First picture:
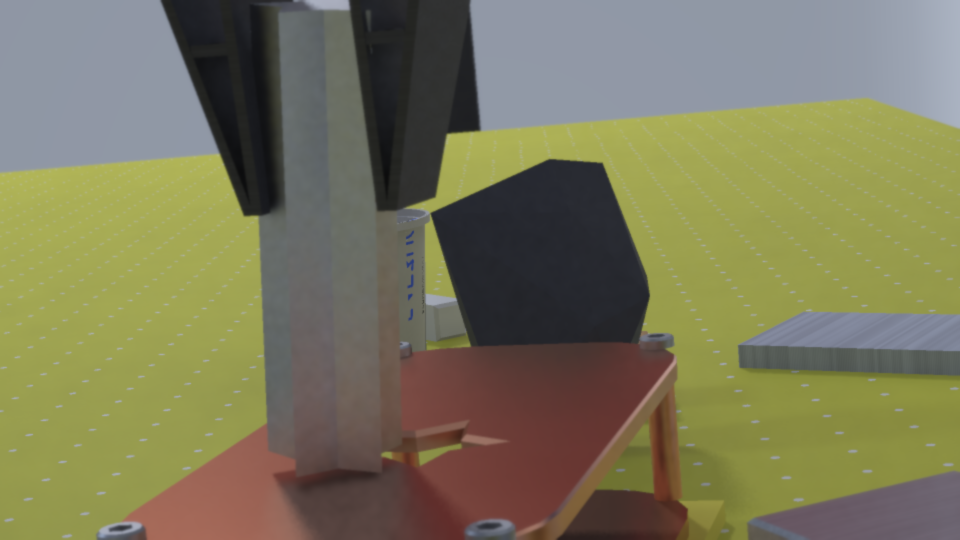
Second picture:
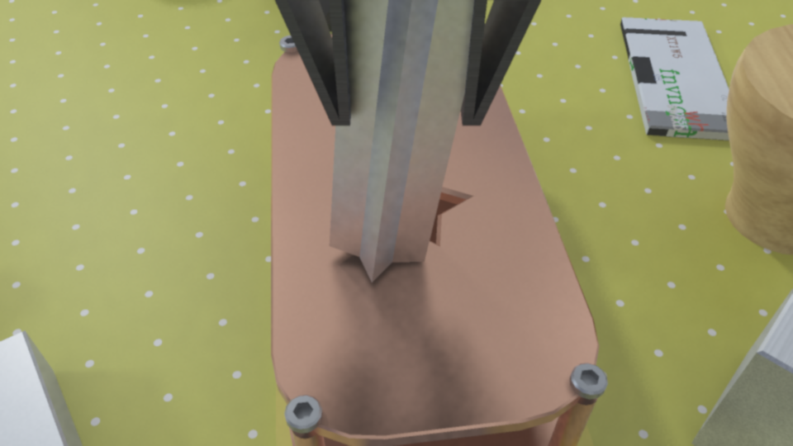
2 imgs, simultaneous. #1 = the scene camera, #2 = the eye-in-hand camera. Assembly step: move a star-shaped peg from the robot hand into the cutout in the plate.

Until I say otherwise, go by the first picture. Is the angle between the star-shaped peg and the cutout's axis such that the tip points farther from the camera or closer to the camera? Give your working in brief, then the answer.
If it were straight, the star-shaped peg would be seen about 76° from end-on
It's seen about 70° from end-on
Its back end leans 76 - 70 = 6° closer to the camera, so its tip points farther from the camera
Final answer: Farther
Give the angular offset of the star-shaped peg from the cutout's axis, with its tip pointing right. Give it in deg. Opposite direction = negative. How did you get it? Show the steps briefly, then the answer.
Tip at (336, 454)
50 mm back along its center line: (325, 103)
If it were straight, that would be at (300, 100)
The difference has a component of 25.1 px right
At about 7.4 px/mm, that's 25.1 / 7.4 = 3.4 mm
Its back end leans asin(3.4 / 50) = 4° that way, so its tip points left
Final answer: -4
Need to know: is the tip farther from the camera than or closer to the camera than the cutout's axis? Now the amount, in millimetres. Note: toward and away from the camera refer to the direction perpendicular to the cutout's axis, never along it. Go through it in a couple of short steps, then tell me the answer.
The first picture: tip at (336, 454), cutout at (416, 443)
The second picture: tip at (379, 241), cutout at (409, 201)
Let g be the gap along the axis, d the offset away from the first picture's camera, and s the offset to the right in the first picture
s ≈ -11.5 mm
In the first picture it looks -0.6 mm out along the axis: 0.97 g + 0.24 d + 0.01 s = -0.6
In the second picture it looks -5.9 mm across the axis (right is positive): -0.48 d + 0.88 s = -5.9
Solving: g = 1.7 mm, d = -8.8 mm
Final answer: 8.8 mm closer
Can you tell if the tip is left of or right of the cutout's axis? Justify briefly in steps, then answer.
Tip at (336, 454), cutout at (416, 443)
Gap along the axis ≈ 1.6 mm
Pushed straight in, it lands at (337, 465)
Its miss has a component of 80.4 px left
Scale that way ≈ 6.99 px/mm
Offset = 80.4 / 6.99 = 11.5 mm
Final answer: Left
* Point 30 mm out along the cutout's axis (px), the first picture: (396, 240)
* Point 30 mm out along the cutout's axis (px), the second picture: (411, 85)
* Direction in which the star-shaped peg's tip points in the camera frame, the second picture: [-0.11, 0.63, 0.77]
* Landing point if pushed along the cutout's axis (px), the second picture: (379, 247)
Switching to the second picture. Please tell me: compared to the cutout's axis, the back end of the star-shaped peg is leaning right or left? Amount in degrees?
6° right
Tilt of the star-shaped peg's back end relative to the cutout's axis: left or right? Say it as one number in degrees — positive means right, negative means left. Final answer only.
+6
